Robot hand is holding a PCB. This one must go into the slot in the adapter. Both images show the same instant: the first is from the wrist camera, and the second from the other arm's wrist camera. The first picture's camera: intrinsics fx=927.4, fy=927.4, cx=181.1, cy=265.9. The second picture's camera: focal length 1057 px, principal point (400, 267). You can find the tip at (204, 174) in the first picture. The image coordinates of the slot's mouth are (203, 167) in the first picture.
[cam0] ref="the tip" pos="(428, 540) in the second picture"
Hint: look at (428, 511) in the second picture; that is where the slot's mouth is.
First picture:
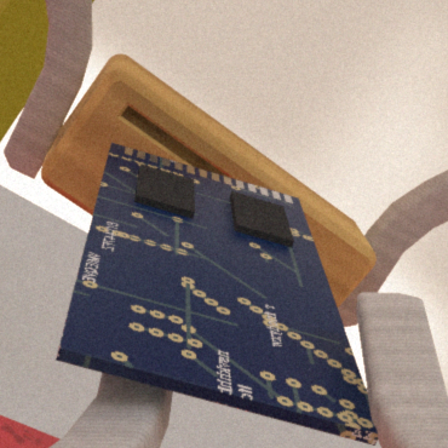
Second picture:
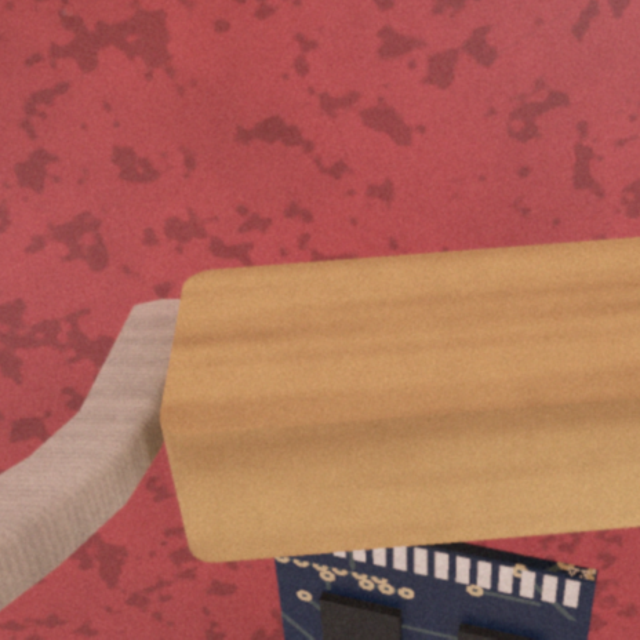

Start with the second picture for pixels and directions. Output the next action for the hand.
Roll the PCB 19° clockwise, as seen from its back end. Then guide it straight in.

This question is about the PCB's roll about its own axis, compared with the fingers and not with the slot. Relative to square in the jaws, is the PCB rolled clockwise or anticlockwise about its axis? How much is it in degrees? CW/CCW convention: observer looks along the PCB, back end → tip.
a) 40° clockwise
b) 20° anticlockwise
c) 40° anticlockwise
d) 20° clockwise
d
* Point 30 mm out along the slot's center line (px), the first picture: (218, 232)
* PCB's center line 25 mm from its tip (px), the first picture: (208, 232)
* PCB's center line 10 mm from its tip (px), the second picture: (428, 607)
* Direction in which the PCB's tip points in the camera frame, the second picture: [-0.01, -0.81, -0.58]
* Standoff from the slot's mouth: 3.9 mm
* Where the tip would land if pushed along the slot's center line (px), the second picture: (427, 510)
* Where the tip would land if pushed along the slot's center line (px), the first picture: (203, 167)

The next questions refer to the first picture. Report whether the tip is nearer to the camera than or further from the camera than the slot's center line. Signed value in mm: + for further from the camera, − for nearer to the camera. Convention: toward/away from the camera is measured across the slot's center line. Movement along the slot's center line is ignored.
0.0

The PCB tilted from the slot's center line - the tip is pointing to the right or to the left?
Right

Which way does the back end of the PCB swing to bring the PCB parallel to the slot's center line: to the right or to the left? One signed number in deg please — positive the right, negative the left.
3
